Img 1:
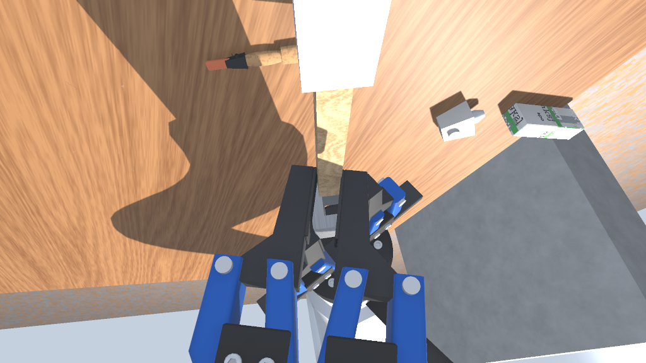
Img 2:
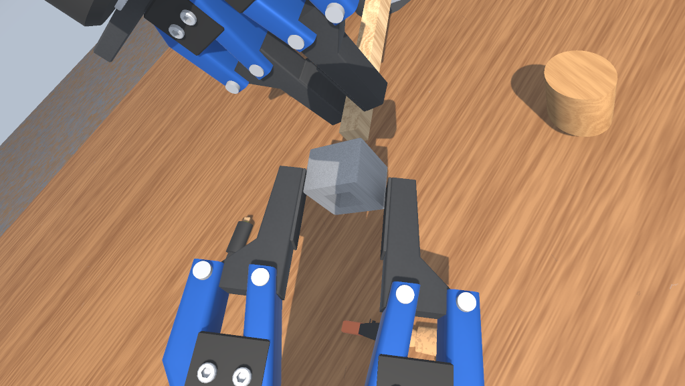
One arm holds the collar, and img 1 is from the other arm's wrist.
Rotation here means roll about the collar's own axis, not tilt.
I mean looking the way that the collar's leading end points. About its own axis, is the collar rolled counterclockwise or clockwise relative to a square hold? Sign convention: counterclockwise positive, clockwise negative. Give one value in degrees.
31
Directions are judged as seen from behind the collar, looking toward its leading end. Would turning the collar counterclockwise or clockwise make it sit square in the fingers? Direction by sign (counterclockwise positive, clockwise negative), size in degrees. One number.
-31
